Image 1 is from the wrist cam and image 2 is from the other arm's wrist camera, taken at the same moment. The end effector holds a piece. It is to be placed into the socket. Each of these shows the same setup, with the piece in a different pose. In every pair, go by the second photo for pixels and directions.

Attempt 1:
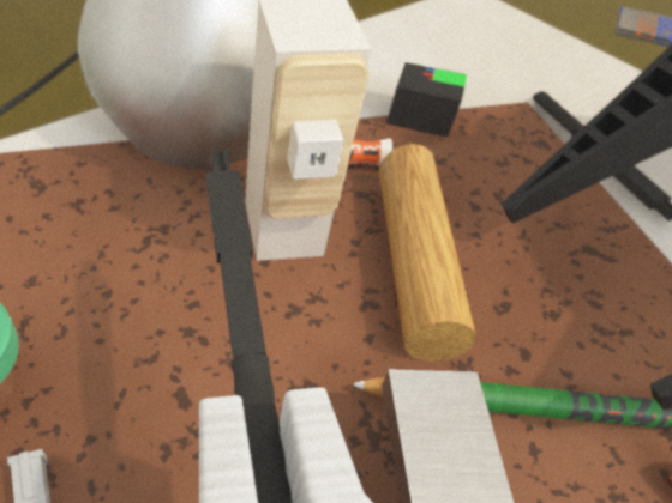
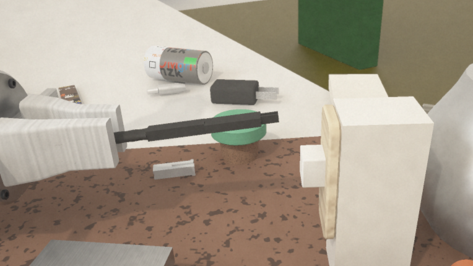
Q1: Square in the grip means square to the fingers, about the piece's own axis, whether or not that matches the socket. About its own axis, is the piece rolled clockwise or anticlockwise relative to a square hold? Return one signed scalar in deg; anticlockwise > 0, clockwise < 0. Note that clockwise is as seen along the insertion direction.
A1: 0

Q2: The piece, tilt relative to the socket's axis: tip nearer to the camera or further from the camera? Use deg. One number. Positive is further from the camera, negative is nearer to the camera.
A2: -3

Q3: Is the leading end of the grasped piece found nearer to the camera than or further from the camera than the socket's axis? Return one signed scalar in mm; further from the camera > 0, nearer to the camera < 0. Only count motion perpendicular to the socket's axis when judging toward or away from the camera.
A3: 23
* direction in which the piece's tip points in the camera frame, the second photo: [0.99, -0.12, -0.05]

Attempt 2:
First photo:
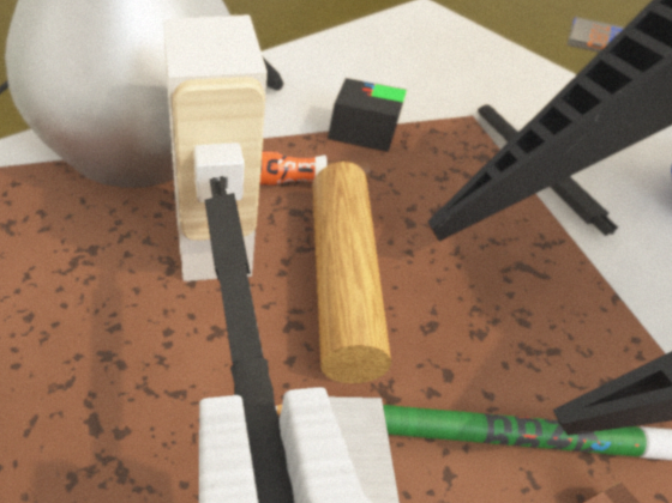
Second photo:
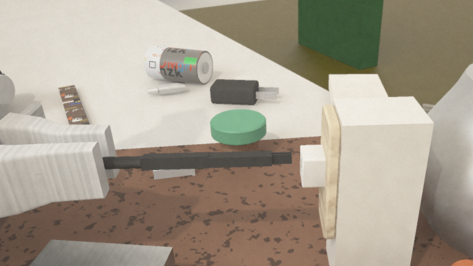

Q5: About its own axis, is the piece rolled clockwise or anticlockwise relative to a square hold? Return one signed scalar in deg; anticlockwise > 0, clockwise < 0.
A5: 12

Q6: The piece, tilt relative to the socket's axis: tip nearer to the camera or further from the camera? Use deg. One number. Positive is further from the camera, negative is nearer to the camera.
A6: 0

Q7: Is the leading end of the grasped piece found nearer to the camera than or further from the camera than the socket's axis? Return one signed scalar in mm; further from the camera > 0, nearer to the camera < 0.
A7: -1
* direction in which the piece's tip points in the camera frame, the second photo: [1.00, -0.03, 0.00]

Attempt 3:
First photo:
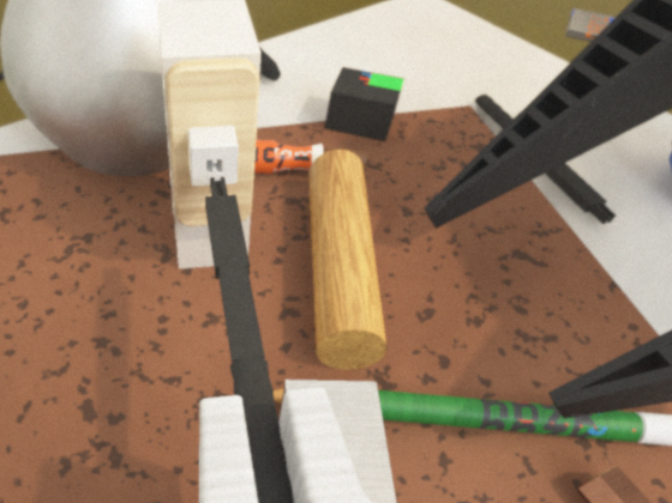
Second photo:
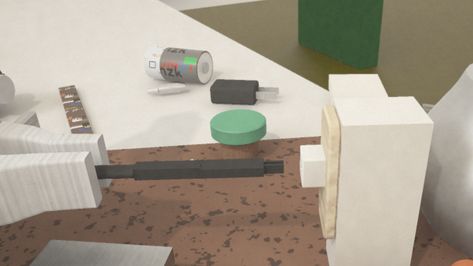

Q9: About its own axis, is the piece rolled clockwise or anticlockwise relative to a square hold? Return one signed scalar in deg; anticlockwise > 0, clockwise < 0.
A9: 0

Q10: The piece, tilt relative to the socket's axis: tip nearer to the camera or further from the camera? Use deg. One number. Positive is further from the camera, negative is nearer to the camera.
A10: 0

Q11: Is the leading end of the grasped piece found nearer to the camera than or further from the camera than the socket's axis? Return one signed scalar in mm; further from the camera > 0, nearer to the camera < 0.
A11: 0
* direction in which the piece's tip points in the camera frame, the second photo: [1.00, -0.03, 0.00]

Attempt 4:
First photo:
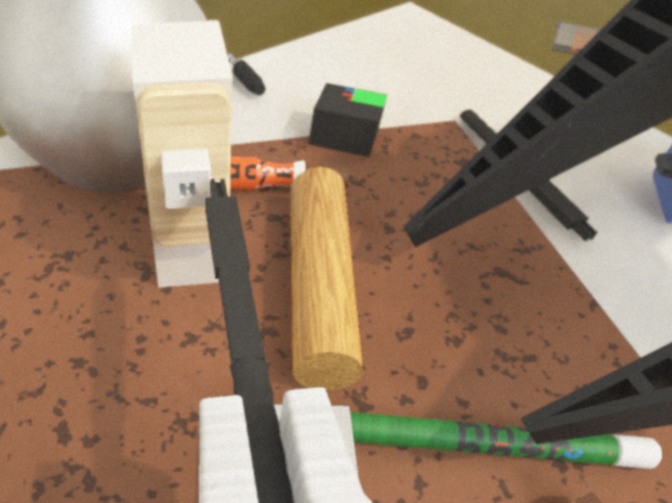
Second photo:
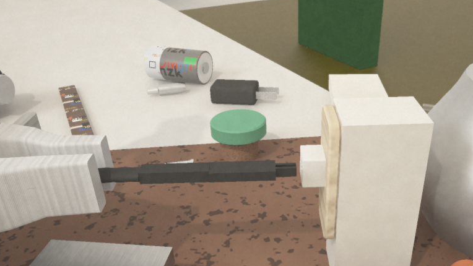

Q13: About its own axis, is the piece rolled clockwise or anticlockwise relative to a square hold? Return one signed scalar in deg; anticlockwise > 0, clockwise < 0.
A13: -3

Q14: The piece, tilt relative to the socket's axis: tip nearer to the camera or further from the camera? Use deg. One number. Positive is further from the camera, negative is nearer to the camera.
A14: 0

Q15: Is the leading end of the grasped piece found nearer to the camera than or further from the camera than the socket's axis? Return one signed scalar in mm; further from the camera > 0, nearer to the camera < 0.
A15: -9
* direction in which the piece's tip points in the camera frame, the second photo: [1.00, -0.03, 0.00]
